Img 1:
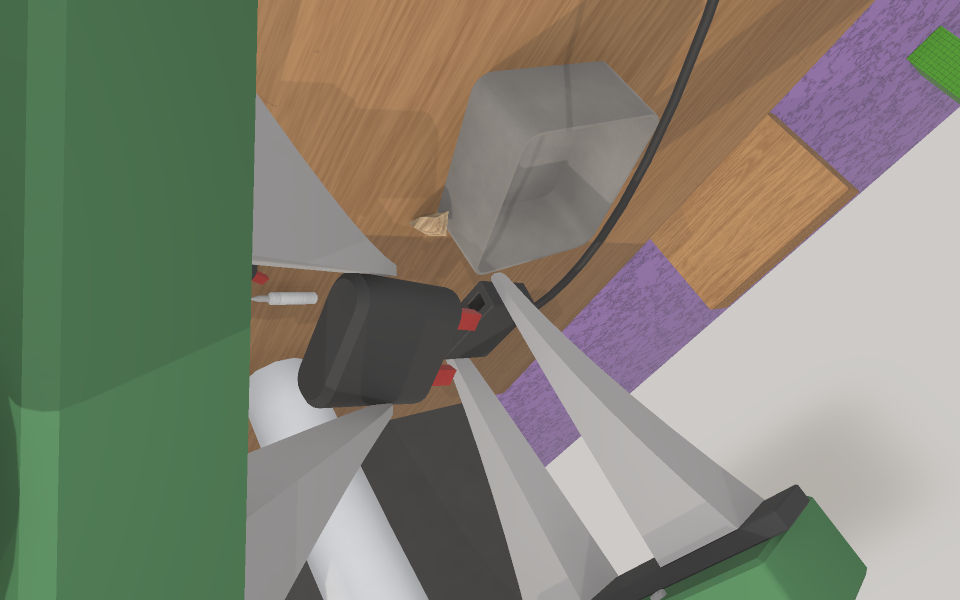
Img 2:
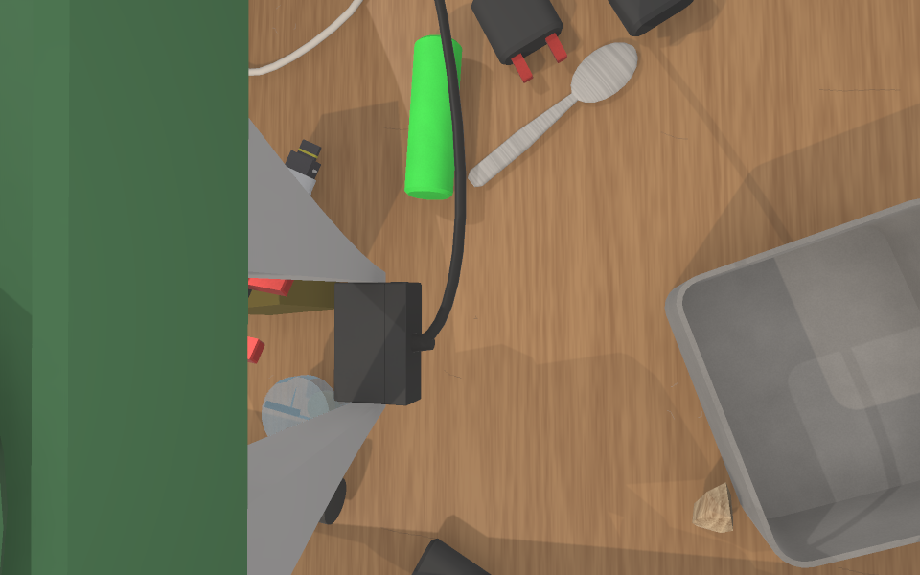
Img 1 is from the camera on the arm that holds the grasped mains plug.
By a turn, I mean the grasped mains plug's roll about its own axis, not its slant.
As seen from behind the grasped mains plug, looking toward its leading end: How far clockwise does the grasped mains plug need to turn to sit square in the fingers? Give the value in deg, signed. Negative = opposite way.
-25
